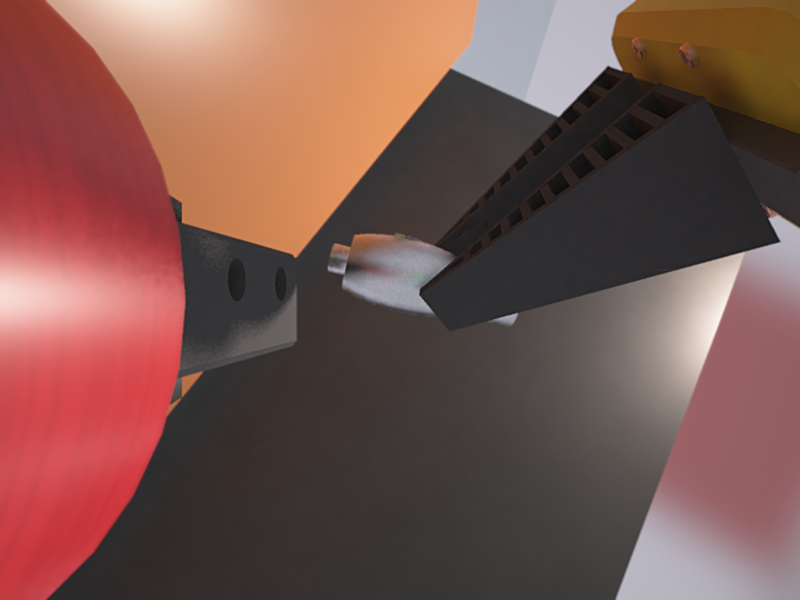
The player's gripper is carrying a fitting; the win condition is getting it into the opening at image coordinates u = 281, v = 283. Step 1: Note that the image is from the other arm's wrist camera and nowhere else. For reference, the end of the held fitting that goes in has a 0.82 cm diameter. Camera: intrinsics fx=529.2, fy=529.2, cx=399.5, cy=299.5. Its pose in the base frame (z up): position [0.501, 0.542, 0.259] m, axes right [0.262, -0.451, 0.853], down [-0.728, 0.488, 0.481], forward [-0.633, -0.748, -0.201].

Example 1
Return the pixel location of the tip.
(331, 257)
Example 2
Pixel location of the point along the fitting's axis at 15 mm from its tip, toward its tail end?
(382, 270)
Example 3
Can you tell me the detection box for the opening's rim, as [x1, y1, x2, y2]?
[275, 266, 286, 301]
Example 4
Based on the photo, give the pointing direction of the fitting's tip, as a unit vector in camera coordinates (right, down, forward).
[-0.97, -0.24, -0.05]
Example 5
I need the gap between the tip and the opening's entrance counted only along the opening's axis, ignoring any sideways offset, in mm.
7.9
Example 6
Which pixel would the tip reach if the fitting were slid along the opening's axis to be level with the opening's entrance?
(304, 257)
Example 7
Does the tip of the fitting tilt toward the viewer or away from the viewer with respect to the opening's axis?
toward
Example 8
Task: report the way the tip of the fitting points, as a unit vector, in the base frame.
[-0.05, 0.36, -0.93]
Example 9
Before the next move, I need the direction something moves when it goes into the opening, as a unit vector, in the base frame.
[-0.32, 0.37, -0.87]
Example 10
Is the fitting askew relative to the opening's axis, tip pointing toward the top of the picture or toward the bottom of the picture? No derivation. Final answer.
up
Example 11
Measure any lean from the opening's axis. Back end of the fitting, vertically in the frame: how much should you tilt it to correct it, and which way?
14°, up
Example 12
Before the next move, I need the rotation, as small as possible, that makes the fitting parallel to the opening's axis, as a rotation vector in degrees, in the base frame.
[2, 15, 6]
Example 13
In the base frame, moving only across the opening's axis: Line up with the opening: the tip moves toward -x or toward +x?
+x
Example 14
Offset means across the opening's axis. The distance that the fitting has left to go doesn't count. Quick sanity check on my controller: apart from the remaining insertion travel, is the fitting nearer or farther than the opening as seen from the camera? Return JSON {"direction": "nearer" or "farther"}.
{"direction": "farther"}
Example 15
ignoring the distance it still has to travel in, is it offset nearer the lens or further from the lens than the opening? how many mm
further from the lens, 21.0 mm
